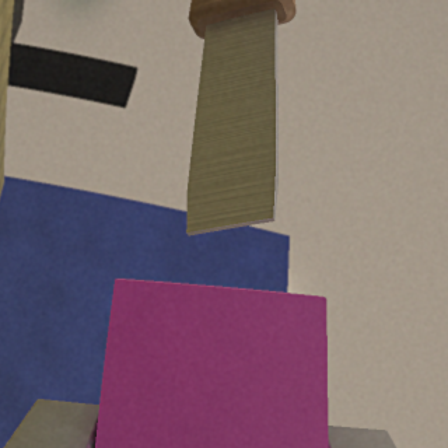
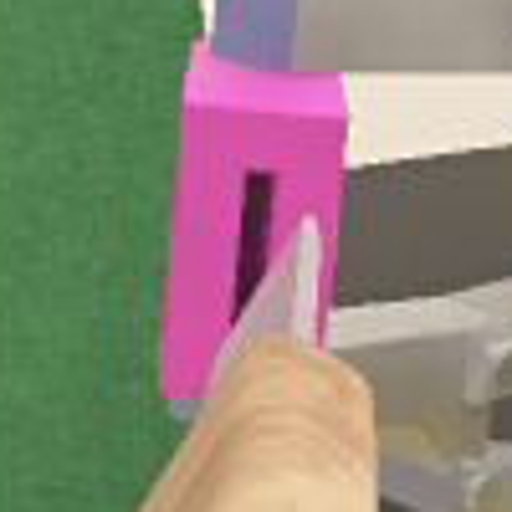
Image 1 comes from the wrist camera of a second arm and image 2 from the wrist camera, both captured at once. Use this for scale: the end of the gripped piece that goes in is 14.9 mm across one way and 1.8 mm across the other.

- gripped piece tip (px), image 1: (229, 226)
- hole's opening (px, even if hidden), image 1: (217, 309)
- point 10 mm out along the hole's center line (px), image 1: (220, 250)
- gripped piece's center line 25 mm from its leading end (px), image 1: (236, 113)
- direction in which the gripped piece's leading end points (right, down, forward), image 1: [-0.04, 0.93, -0.37]
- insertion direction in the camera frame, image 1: [-0.04, 0.94, -0.33]
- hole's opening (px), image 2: (252, 256)
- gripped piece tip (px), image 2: (268, 282)
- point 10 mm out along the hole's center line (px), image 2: (251, 283)
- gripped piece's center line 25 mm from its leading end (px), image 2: (257, 360)
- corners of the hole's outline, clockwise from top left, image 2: (245, 173), (275, 176), (258, 338), (229, 335)
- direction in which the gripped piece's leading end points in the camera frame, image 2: [0.04, -0.42, 0.90]
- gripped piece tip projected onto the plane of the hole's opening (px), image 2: (267, 246)
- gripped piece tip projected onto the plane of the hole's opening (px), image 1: (225, 306)
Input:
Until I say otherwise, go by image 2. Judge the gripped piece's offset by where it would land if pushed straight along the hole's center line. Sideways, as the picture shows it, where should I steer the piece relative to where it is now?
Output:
Further left
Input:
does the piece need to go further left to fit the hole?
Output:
yes
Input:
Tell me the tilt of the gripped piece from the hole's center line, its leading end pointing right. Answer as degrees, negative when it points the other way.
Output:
2.3
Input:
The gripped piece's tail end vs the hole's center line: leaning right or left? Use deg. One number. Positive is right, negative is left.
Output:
-2.3
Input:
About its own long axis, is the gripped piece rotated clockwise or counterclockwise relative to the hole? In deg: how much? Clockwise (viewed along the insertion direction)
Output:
25.8 degrees clockwise
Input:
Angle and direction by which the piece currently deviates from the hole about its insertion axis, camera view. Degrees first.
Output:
25.8° clockwise
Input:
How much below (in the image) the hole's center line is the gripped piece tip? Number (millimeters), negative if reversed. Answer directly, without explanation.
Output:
-1.0
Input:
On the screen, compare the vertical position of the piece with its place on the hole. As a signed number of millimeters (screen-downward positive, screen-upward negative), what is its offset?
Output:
-1.0 mm
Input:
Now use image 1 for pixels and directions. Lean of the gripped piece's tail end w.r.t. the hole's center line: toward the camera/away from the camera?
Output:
away
